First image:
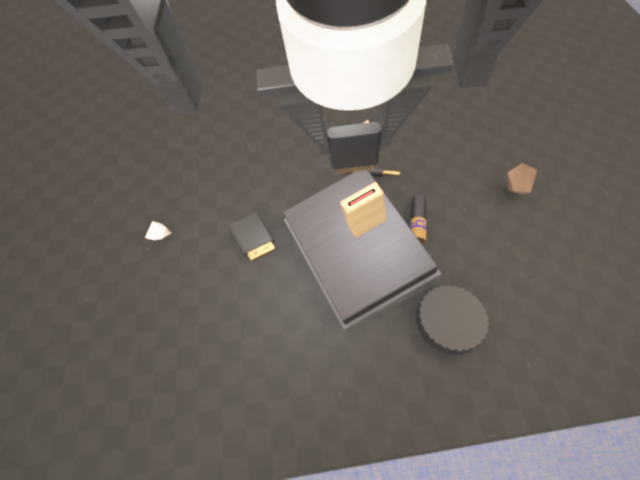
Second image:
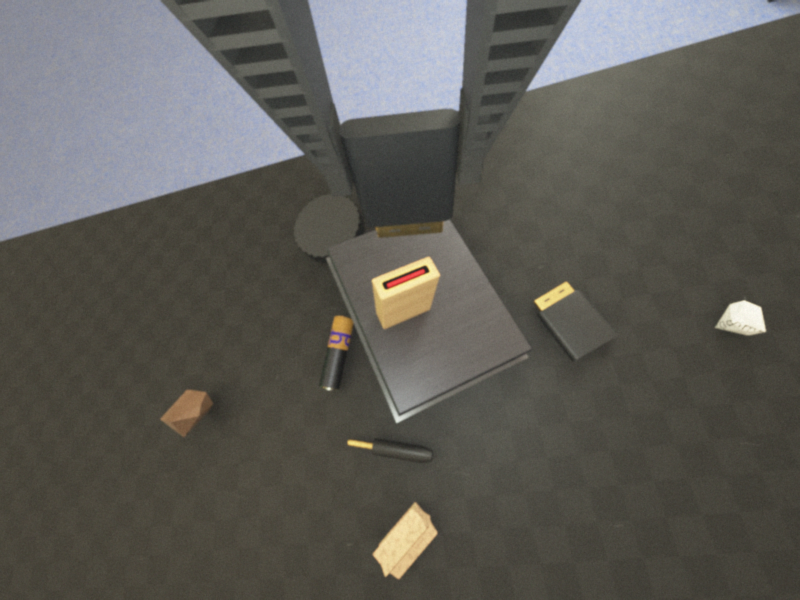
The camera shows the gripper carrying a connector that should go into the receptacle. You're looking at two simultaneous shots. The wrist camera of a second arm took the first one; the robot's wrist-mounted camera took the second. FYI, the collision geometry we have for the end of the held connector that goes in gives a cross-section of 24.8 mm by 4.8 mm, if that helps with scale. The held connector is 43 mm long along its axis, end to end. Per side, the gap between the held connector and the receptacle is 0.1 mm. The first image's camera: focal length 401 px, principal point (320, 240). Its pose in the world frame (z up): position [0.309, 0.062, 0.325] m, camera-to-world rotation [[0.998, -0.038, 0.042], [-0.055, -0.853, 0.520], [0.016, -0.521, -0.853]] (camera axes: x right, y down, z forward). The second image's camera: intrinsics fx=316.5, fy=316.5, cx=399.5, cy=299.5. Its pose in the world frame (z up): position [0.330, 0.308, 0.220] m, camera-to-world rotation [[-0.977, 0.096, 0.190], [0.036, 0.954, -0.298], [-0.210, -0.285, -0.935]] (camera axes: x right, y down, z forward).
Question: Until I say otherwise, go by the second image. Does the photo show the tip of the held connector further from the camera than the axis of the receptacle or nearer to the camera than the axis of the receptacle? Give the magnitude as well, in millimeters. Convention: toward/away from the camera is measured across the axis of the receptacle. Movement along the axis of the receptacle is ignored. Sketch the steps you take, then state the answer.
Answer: The second image: tip at (410, 230), receptacle at (406, 277)
The first image: tip at (355, 168), receptacle at (361, 197)
Let g be the gap along the axis, d the offset away from the second image's camera, and s the offset to the right in the second image
s ≈ 0.0 mm
In the second image it looks 17.8 mm out along the axis: 0.46 g + 0.89 d = 17.8
In the first image it looks 20.2 mm out along the axis: 0.52 g - 0.84 d + 0.16 s = 20.2
Solving: g = 38.8 mm, d = 0.0 mm
Final answer: 0.0 mm
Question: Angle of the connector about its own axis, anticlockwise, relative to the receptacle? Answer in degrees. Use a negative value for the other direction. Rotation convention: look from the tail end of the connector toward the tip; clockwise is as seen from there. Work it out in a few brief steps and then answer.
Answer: Across its tip, its midline runs from (377, 233) to (442, 228)
Matched to the receptacle, that would run from (380, 243) to (439, 218)
So it's rolled about 23° clockwise
Final answer: -23
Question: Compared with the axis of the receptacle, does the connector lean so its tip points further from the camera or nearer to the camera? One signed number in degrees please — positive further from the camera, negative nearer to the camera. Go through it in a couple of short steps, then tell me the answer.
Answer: Tip at (410, 230)
30 mm back along its center line: (403, 166)
If it were straight, that would be at (414, 170)
The difference has a component of 4.1 px further from the camera
At about 2.55 px/mm, that's 4.1 / 2.55 = 1.6 mm
Its tail end leans asin(1.6 / 30) = 3° that way, so its tip points nearer to the camera
Final answer: -3
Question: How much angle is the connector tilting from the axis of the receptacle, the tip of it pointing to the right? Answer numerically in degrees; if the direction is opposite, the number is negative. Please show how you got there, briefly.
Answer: Tip at (410, 230)
30 mm back along its center line: (403, 166)
If it were straight, that would be at (414, 170)
The difference has a component of 12.0 px to the left
At about 3.38 px/mm, that's 12.0 / 3.38 = 3.6 mm
Its tail end leans asin(3.6 / 30) = 7° that way, so its tip points to the right
Final answer: 7
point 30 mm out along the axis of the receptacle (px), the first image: (356, 176)
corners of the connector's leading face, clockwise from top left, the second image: (377, 228), (442, 223), (443, 233), (377, 238)
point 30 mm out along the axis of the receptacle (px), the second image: (408, 243)
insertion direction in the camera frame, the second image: [-0.02, 0.39, 0.92]
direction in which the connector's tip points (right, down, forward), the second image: [0.10, 0.45, 0.89]
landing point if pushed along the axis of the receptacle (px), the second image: (406, 277)
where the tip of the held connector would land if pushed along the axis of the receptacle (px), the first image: (361, 197)
